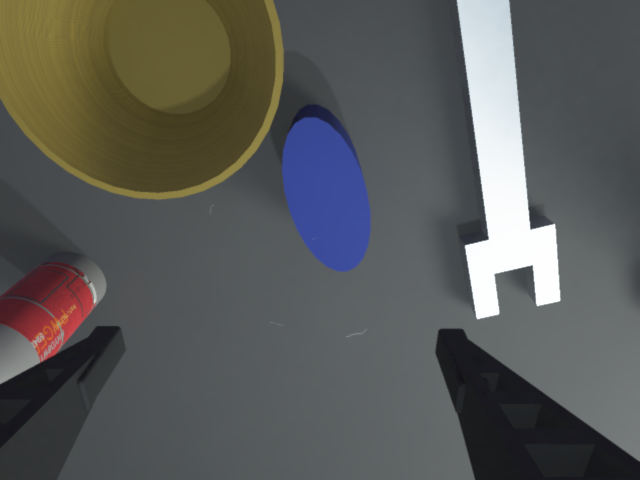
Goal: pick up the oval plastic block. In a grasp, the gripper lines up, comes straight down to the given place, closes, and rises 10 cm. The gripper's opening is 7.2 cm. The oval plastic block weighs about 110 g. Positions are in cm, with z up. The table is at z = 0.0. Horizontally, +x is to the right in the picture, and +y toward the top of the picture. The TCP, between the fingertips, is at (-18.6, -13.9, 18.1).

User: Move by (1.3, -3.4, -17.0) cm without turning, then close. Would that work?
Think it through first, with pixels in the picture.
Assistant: Open fingertips: (269, 210) and (388, 210)
Their height above the table: 1.2 cm
Way in: clear.
The fingers overlap it by 3.2 cm from their tips.
Width at the pads: 4.0 cm
Once gripped, the pads press on it about 10° from head-on.
Weight: about 110 g
Center of mass: (327, 187), 1.8 cm horizontally from the middle of where it's gripped
The pads can hold that.
Answer: Yes.
